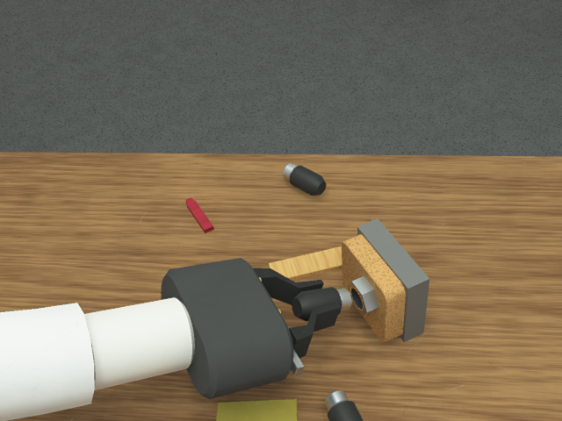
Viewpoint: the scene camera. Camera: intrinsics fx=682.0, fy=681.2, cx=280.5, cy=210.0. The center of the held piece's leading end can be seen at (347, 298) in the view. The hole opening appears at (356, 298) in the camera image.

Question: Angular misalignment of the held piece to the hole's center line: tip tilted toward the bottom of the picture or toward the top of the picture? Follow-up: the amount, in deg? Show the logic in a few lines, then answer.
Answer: Tip at (347, 298)
30 mm back along its center line: (316, 304)
If it were straight, that would be at (314, 313)
The difference has a component of 7.5 px toward the top of the picture
At about 1.29 px/mm, that's 7.5 / 1.29 = 5.8 mm
Its rear end leans asin(5.8 / 30) = 11° that way, so its tip points toward the bottom of the picture
Answer: 11° down

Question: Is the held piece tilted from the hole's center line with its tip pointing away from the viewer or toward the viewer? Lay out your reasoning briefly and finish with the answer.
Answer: If it were straight, the held piece would be seen about 73° from end-on
It's seen about 56° from end-on
Its rear end leans 73 - 56 = 17° toward the viewer, so its tip points away from the viewer
Answer: Away

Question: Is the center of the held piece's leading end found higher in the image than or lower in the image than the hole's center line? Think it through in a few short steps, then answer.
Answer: Tip at (347, 298), hole at (356, 298)
Gap along the axis ≈ 8.4 mm
Pushed straight in, it lands at (356, 294)
Its miss has a component of 3.8 px toward the top of the picture
Scale that way ≈ 1.25 px/mm
Offset = 3.8 / 1.25 = 3.0 mm
Answer: Higher

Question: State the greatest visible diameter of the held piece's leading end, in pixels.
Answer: 16

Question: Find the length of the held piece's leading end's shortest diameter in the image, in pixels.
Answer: 9

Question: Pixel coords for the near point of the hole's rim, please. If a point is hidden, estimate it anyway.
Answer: (360, 297)

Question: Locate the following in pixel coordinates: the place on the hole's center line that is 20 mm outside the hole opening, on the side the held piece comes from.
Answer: (335, 308)

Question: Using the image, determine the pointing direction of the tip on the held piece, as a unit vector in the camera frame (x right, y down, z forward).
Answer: [0.86, -0.08, 0.50]
